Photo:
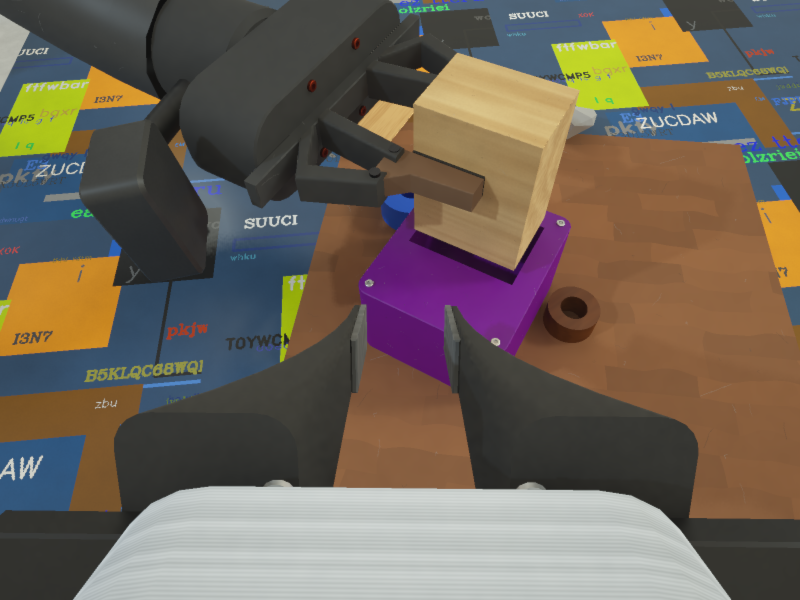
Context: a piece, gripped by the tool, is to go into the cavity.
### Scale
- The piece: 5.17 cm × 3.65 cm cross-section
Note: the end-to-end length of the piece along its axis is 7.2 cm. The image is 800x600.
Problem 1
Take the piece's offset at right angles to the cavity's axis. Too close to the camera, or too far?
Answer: Too far.

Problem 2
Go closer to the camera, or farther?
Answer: Closer.

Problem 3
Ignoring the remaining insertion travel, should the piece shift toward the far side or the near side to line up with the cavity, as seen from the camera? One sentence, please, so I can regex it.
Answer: It should shift toward the near side.
